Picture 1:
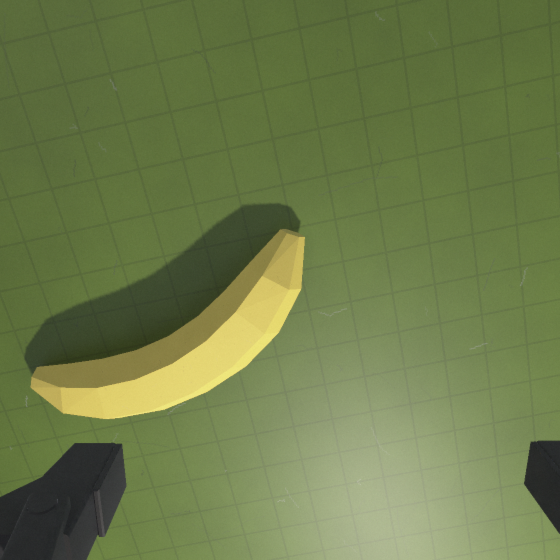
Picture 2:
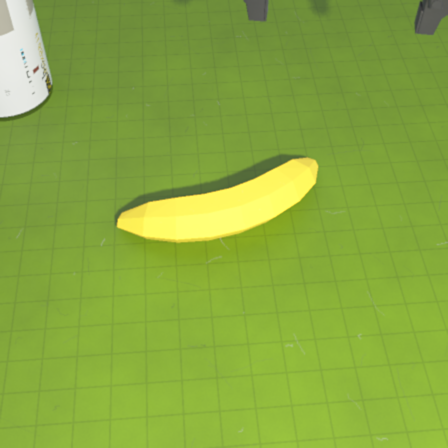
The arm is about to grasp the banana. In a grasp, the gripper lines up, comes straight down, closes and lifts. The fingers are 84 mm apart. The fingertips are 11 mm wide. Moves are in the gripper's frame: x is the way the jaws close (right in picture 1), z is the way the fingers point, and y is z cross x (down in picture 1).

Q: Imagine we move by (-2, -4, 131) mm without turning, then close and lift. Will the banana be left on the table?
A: Yes.

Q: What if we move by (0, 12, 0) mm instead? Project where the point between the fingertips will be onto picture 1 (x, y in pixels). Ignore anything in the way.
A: (324, 512)

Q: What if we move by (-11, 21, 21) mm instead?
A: (274, 482)

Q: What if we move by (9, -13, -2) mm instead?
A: (374, 412)
